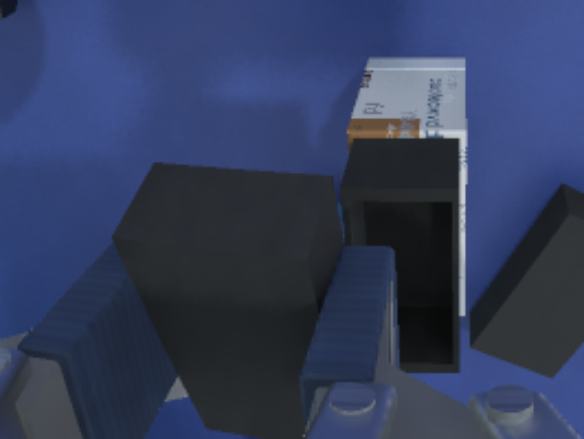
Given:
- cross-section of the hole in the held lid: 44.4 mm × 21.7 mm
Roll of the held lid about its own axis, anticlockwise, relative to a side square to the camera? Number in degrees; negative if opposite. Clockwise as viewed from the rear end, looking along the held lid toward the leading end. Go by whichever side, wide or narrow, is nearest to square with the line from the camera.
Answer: 22
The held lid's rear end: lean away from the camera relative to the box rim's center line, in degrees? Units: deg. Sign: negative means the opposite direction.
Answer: 13
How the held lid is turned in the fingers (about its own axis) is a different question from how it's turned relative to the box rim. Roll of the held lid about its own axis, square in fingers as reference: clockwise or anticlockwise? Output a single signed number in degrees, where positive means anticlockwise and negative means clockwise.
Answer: 1
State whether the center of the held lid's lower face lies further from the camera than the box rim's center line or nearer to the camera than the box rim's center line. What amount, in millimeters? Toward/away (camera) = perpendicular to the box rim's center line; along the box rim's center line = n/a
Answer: 6.8 mm nearer
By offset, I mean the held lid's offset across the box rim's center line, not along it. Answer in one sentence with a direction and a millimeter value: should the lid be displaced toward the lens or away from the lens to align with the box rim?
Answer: It should be displaced 6.8 mm away from the lens.
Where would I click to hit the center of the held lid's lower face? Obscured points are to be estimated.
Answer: (271,284)
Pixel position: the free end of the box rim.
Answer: (404,289)
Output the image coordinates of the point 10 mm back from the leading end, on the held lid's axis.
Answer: (255,334)
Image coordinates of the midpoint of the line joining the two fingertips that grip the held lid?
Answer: (256,311)
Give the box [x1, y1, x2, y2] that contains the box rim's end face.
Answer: [339, 187, 459, 373]
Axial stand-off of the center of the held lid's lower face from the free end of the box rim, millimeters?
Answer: 14.9 mm
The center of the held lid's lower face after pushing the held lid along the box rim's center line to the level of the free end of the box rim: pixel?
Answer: (289,232)
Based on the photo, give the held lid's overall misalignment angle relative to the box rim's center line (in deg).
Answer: 13
